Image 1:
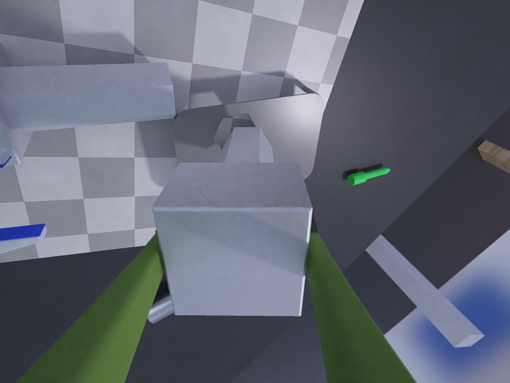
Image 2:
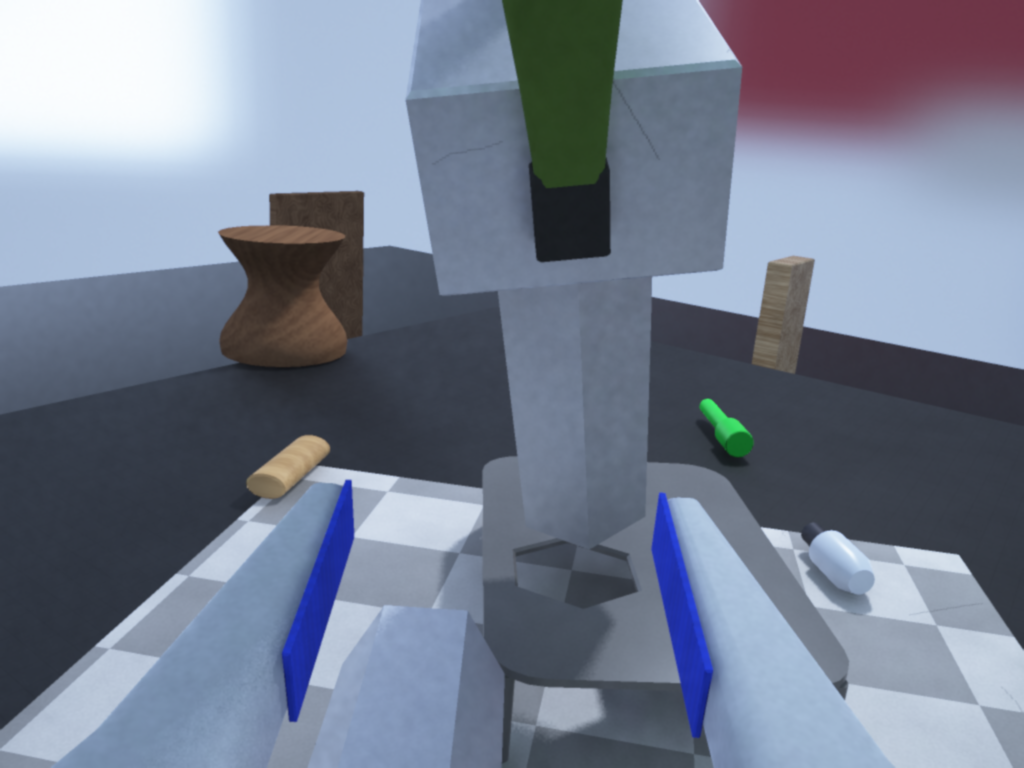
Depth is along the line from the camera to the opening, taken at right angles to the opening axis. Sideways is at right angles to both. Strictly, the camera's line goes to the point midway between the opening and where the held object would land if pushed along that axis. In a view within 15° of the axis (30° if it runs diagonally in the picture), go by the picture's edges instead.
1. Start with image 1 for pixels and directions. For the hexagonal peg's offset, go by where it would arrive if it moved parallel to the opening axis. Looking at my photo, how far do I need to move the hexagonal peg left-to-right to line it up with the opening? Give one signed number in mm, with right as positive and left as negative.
-0.8 mm
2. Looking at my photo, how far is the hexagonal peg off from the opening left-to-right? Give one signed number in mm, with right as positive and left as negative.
+0.8 mm
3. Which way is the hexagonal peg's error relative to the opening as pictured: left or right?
Right
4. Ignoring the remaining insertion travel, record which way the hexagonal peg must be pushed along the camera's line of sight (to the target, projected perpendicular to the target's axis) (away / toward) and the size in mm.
Toward, 0.6 mm
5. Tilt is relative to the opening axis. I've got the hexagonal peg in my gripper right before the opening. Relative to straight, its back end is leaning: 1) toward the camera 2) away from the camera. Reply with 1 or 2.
1
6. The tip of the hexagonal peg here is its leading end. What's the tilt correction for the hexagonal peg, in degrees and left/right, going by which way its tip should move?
14° left
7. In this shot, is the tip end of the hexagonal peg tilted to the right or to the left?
It's tilted to the right.
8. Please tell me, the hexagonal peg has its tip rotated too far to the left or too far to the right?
Too far to the right.
